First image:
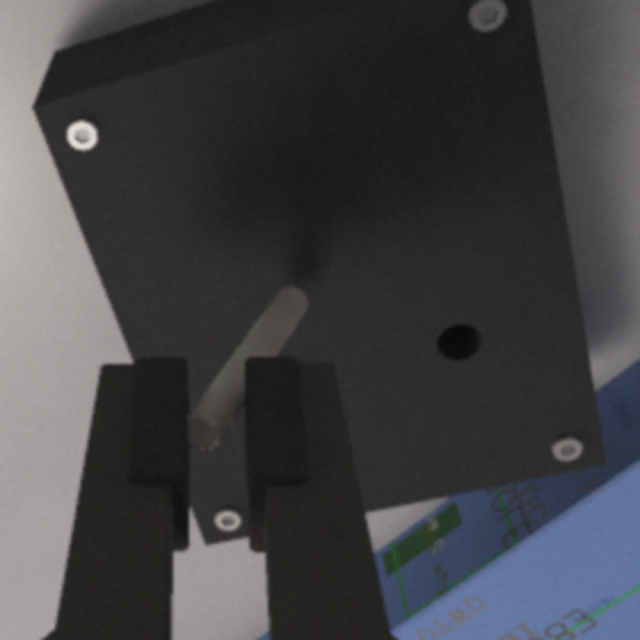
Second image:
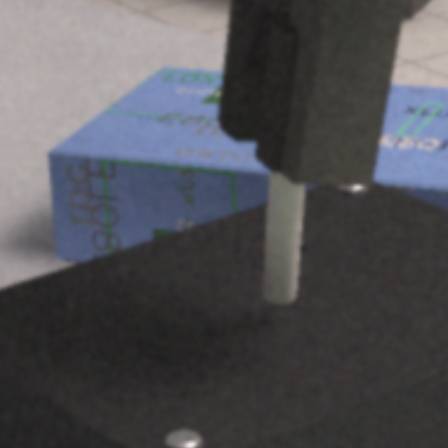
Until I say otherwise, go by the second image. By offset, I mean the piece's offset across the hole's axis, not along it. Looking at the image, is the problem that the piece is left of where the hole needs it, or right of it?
It's left of it.
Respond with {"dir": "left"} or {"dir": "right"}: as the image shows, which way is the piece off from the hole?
{"dir": "left"}
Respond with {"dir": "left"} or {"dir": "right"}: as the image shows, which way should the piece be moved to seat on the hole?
{"dir": "right"}
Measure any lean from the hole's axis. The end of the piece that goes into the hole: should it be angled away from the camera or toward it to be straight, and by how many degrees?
Toward the camera, 21°
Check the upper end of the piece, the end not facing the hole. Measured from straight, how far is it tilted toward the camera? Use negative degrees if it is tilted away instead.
21°
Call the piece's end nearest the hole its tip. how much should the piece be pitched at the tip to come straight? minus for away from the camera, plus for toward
+21°
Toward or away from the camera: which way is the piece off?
Toward the camera
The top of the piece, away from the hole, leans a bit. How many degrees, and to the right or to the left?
5° to the right
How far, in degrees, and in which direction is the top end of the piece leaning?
5° to the right
